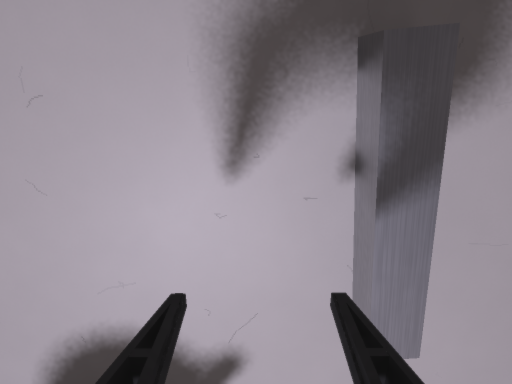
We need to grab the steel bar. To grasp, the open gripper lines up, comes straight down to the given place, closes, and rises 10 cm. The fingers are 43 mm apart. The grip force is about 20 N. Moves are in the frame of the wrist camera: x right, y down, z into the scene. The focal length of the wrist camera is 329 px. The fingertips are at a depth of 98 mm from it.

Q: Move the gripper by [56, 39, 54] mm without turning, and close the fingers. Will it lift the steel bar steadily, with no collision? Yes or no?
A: No

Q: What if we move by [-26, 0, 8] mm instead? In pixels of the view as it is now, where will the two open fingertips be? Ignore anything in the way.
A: [109, 292] and [243, 291]

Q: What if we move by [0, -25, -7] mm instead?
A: [180, 216] and [336, 215]

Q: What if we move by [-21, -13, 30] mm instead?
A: [149, 242] and [260, 241]

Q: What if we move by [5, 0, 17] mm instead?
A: [210, 283] and [332, 282]
